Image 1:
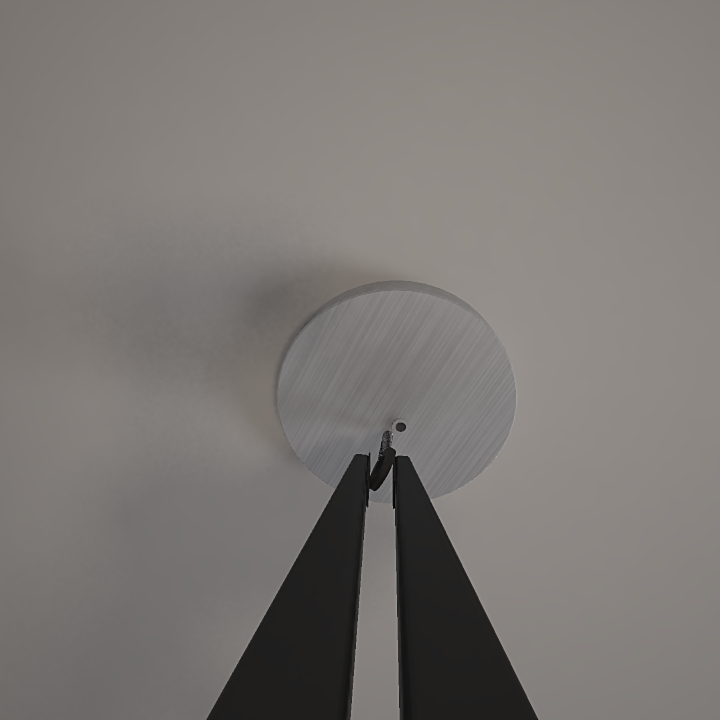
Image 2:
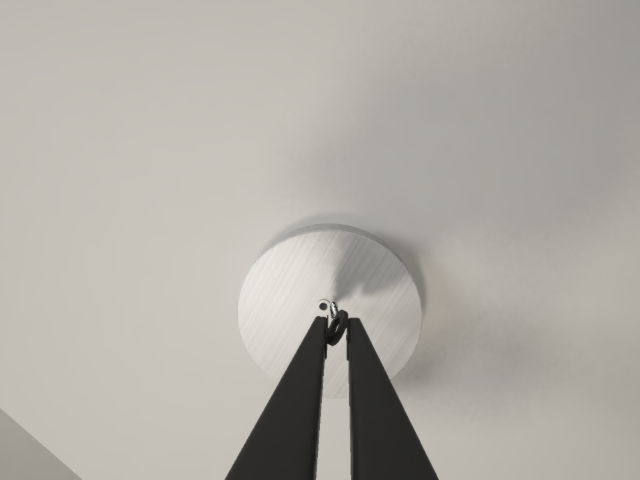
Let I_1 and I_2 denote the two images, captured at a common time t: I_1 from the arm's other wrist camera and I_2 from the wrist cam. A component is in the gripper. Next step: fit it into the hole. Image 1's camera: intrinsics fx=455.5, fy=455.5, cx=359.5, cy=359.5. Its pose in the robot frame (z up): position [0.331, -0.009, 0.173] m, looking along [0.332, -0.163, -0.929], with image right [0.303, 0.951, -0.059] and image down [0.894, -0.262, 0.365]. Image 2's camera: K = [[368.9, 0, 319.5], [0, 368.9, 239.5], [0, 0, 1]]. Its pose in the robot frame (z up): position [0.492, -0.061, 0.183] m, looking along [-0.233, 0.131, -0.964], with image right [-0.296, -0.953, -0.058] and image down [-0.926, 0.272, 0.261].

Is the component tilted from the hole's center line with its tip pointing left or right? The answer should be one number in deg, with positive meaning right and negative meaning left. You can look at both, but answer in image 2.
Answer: -5
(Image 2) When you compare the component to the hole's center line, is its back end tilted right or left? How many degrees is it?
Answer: right, 5°
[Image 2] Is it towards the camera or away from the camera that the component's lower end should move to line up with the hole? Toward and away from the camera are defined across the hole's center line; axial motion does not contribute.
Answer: away
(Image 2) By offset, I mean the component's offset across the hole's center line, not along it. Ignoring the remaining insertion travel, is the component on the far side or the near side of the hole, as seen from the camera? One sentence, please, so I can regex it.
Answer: It is on the near side.
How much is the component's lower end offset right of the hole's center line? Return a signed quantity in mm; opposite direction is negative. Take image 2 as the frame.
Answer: 5
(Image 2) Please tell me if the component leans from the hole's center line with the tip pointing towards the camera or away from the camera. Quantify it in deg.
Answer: away, 1°
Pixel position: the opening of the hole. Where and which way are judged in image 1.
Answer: [400, 427]
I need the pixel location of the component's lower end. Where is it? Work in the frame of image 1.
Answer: [388, 434]
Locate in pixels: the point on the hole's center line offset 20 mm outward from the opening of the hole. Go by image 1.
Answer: [402, 455]
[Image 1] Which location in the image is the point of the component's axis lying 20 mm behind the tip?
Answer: [382, 464]
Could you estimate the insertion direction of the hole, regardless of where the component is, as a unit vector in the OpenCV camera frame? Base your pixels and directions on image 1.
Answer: [0.06, -0.36, 0.93]
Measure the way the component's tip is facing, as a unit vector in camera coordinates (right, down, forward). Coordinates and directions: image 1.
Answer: [0.15, -0.37, 0.92]
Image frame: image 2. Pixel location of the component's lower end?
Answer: [333, 305]
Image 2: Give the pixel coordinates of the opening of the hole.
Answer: [323, 306]
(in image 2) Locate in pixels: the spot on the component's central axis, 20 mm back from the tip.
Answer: [336, 324]
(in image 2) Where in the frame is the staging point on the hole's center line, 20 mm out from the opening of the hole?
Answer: [321, 326]
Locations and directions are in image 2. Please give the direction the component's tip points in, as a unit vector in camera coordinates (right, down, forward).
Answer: [-0.04, -0.26, 0.97]
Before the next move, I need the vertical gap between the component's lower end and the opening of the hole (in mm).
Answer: 2 mm
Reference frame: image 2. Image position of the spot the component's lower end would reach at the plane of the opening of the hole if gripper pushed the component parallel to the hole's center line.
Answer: [333, 303]
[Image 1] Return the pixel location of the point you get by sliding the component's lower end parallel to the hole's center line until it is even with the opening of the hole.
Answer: [388, 431]
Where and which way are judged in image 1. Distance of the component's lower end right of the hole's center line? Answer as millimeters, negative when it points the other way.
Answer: -5
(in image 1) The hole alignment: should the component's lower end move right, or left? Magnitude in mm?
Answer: right, 5 mm
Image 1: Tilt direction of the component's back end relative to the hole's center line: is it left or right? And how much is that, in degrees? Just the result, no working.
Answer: left, 6°
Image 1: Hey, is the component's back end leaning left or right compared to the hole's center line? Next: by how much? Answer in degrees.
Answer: left, 6°
